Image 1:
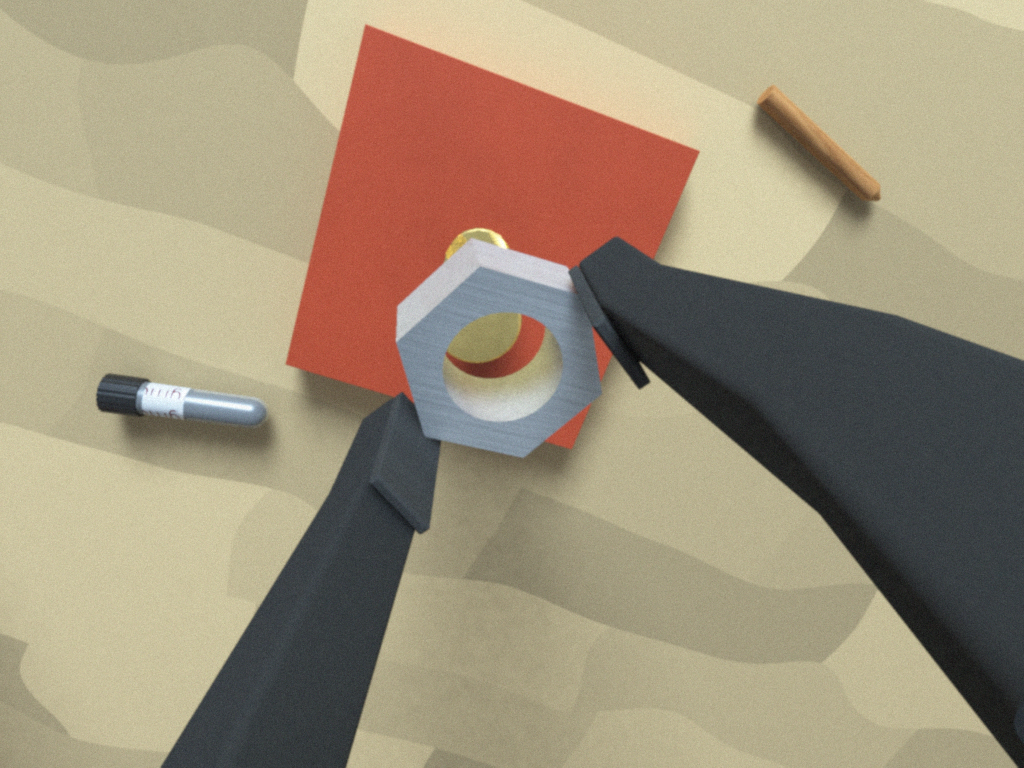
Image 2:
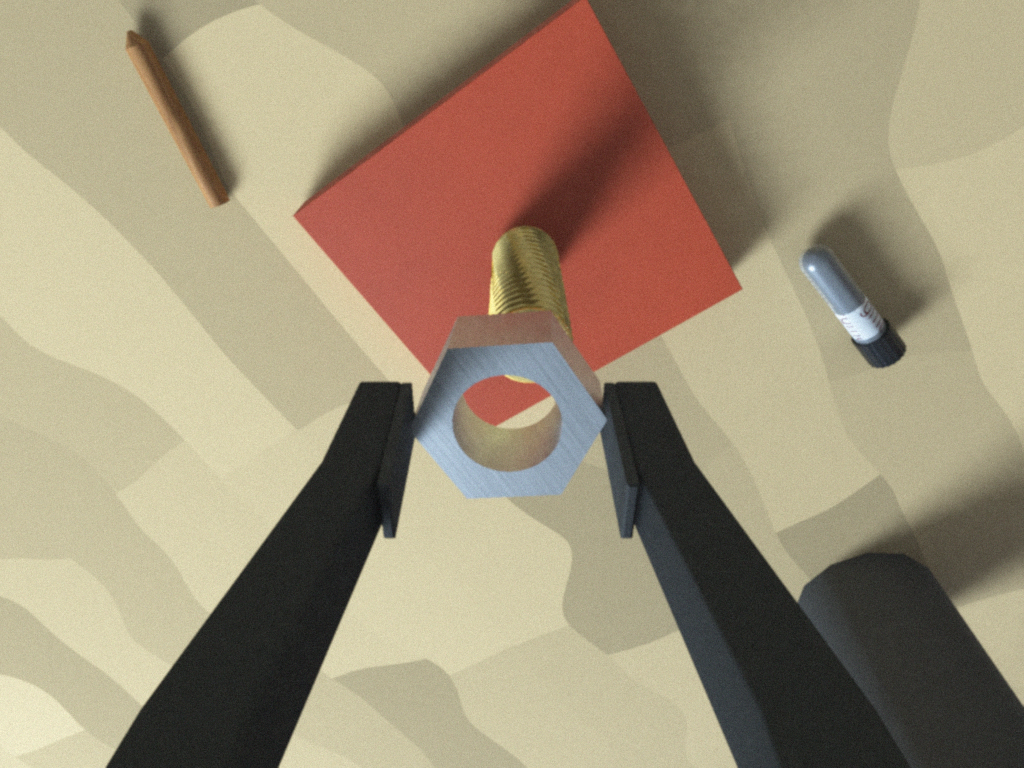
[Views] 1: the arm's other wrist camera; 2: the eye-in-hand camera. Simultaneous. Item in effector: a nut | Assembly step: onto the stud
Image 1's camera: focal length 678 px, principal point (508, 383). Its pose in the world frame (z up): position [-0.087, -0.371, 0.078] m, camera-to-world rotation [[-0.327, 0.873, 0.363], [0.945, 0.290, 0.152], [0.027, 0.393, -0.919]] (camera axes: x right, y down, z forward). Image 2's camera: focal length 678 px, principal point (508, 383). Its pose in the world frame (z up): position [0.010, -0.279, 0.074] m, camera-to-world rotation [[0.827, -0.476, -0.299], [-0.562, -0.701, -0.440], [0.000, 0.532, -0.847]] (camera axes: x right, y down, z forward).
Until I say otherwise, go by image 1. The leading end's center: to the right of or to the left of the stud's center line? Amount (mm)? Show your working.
Leading end at (492, 330), stud at (476, 321)
Gap along the axis ≈ 18.2 mm
Pushed straight on, it lands at (491, 307)
Its miss has a component of 15.3 px to the right
Scale that way ≈ 3.92 px/mm
Offset = 15.3 / 3.92 = 3.9 mm
Answer: Right, 3.9 mm

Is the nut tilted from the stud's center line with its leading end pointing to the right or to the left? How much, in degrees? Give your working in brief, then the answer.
Leading end at (492, 330)
20 mm back along its center line: (503, 368)
If it were straight, that would be at (493, 362)
The difference has a component of 10.3 px to the right
At about 4.93 px/mm, that's 10.3 / 4.93 = 2.1 mm
Its back end leans asin(2.1 / 20) = 6° that way, so its leading end points to the left
Answer: Left, 6°

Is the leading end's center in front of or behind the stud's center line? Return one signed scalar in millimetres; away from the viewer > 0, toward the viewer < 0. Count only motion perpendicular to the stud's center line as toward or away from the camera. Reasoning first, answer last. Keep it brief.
Image 1: leading end at (492, 330), stud at (476, 321)
Image 2: leading end at (510, 385), stud at (530, 348)
Let g be the gap along the axis, d the offset away from image 1's camera, and s the offset to the right in image 1
s ≈ 3.9 mm
In image 1 it looks 1.8 mm out along the axis: 0.31 g + 0.95 d - 0.03 s = 1.8
In image 2 it looks 9.1 mm out along the axis: 0.49 g - 0.65 d - 0.59 s = 9.1
Solving: g = 18.1 mm, d = -3.9 mm
Answer: -3.9

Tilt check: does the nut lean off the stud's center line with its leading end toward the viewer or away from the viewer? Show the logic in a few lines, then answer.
Leading end at (492, 330)
20 mm back along its center line: (503, 368)
If it were straight, that would be at (493, 362)
The difference has a component of 6.0 px away from the viewer
At about 4.58 px/mm, that's 6.0 / 4.58 = 1.3 mm
Its back end leans asin(1.3 / 20) = 4° that way, so its leading end points toward the viewer
Answer: Toward
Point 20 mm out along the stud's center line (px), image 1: (475, 348)
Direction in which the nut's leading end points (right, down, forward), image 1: [-0.13, -0.45, 0.88]
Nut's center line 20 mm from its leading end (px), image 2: (507, 424)
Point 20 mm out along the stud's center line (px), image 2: (532, 387)
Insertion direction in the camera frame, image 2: [0.00, -0.53, 0.85]
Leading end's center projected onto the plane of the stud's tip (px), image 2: (510, 350)
